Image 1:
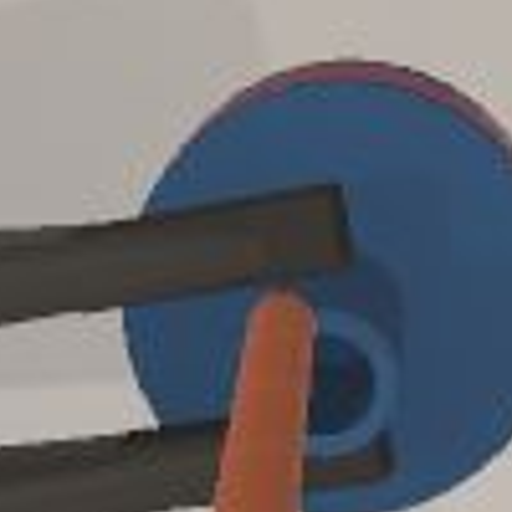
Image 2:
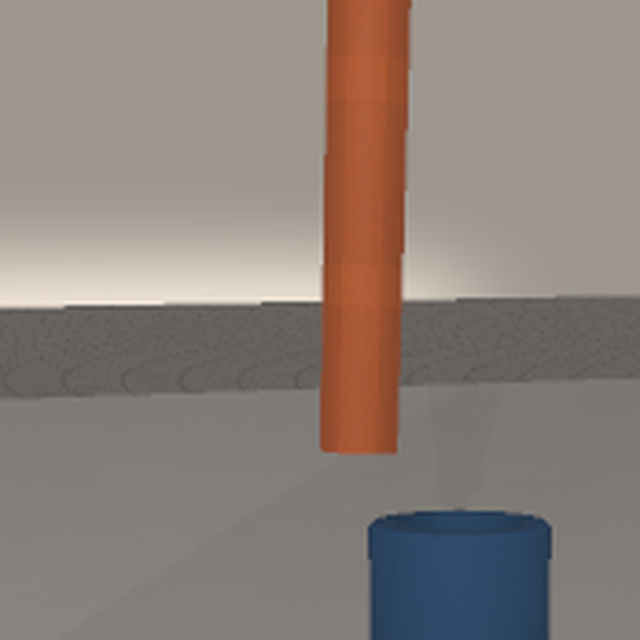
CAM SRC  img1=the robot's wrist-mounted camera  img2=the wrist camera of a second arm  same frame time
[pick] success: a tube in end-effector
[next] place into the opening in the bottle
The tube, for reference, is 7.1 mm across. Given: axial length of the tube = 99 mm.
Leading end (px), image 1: (281,325)
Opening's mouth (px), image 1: (323,385)
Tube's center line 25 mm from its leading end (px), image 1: (271,398)
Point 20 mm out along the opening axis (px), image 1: (312,438)
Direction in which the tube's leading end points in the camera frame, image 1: [0.07, -0.46, 0.89]
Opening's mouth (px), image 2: (459,521)
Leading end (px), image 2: (358,451)
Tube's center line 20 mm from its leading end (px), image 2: (364,220)
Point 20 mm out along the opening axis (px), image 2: (459,300)
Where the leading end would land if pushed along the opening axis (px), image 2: (360,525)
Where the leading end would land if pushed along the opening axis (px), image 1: (286,310)

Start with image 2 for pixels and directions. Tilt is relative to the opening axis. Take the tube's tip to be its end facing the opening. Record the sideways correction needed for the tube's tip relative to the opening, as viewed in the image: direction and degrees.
Right, 2°

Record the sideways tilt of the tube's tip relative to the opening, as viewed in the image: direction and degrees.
Left, 2°

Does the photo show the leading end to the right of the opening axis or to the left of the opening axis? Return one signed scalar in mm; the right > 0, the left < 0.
-9.3

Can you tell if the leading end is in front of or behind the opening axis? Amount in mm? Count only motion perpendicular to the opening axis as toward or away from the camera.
2.1 mm in front

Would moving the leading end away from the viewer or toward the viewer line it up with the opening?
Away

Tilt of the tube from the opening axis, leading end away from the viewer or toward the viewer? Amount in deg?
2° toward
